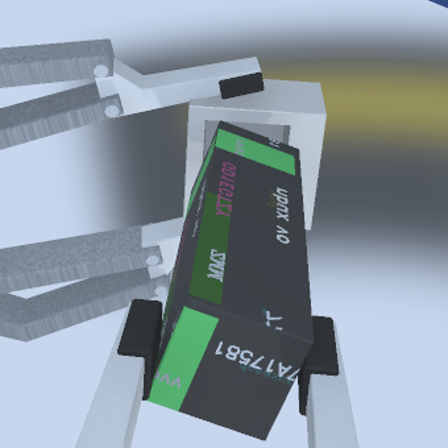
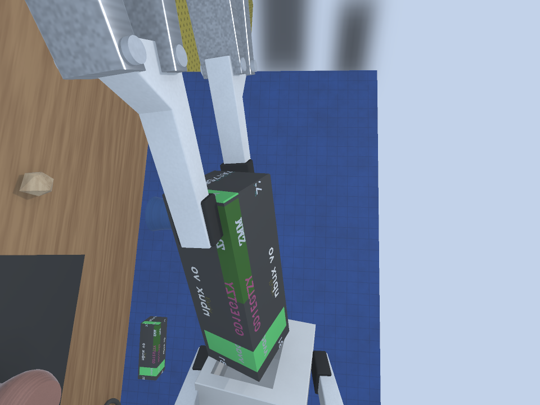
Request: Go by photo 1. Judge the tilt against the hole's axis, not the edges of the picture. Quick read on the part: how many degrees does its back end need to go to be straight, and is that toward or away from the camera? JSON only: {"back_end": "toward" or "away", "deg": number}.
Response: {"back_end": "away", "deg": 7}
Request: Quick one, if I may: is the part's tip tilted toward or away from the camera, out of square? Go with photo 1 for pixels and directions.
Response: Away
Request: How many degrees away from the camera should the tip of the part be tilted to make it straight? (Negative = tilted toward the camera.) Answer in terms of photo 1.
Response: -7°
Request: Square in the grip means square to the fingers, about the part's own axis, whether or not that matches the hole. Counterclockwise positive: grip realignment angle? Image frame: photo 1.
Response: +16°
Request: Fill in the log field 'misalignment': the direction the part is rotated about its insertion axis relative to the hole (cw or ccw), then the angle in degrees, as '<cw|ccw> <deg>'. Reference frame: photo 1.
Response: cw 16
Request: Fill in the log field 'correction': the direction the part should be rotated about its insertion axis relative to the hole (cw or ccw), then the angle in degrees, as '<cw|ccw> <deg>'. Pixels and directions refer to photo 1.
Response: ccw 16
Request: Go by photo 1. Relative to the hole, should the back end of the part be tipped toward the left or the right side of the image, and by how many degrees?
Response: Toward the right side, 2 degrees
